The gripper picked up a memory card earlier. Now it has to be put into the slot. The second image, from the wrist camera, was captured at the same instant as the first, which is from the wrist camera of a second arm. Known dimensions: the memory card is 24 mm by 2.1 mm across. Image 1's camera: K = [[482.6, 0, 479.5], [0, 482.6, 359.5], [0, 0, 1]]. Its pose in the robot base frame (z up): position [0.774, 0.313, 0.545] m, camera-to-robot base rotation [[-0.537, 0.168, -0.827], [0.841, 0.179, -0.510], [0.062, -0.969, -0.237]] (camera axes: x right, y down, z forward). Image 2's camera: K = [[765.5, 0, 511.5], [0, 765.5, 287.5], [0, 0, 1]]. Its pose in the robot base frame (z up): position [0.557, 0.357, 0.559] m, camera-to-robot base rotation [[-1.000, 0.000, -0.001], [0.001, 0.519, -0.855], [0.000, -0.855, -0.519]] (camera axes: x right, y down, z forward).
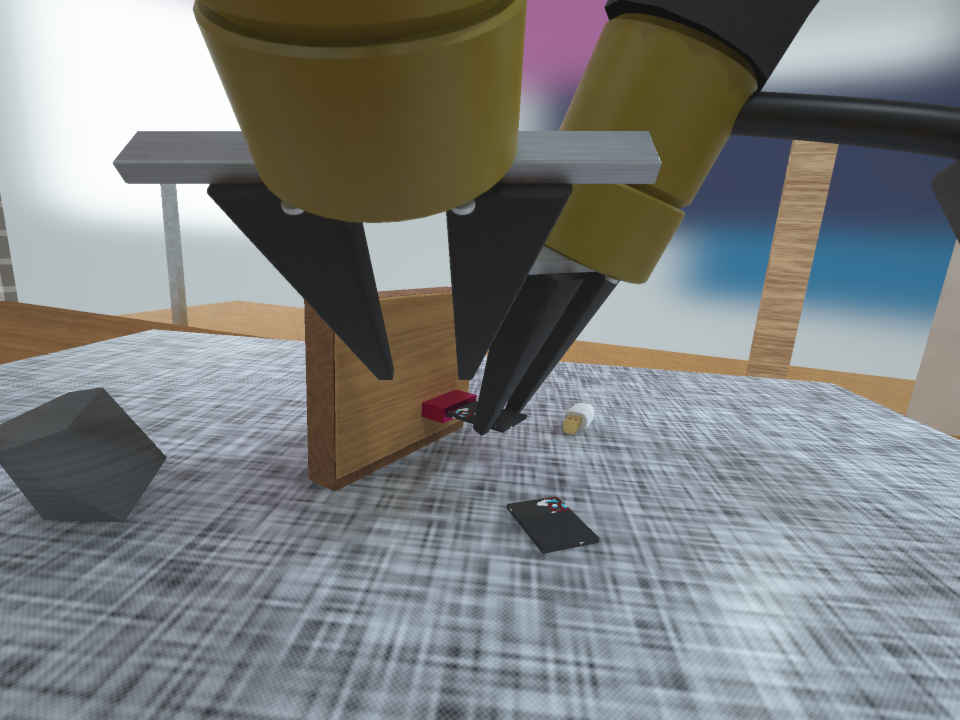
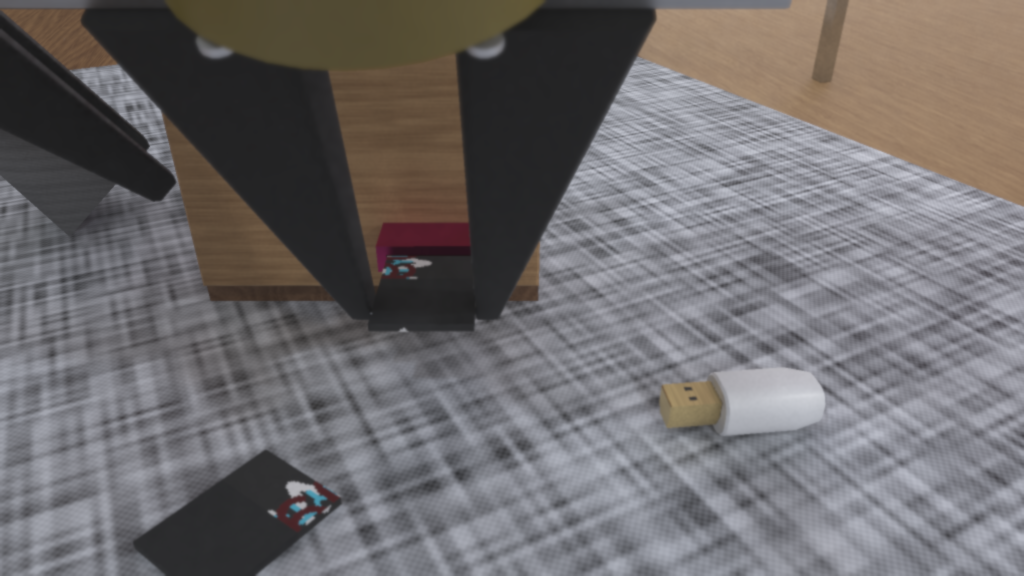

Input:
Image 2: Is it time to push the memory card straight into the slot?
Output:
Yes. It's lined up and straight, so push it straight in.
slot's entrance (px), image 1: [460, 408]
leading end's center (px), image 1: [461, 408]
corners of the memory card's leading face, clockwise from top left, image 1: [447, 412], [473, 400], [473, 404], [447, 416]
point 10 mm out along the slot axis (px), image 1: [477, 413]
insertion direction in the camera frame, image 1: [-0.84, -0.18, 0.51]
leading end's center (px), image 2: [433, 259]
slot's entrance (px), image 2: [433, 259]
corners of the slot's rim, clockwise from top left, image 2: [386, 254], [480, 254], [480, 263], [386, 263]
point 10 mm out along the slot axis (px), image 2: [429, 278]
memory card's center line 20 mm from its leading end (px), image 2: [426, 299]
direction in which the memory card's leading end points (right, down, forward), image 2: [0.00, -0.52, 0.85]
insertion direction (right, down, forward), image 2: [0.00, -0.52, 0.85]
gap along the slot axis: 0.2 mm
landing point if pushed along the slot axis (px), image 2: [433, 258]
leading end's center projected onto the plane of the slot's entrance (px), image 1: [460, 408]
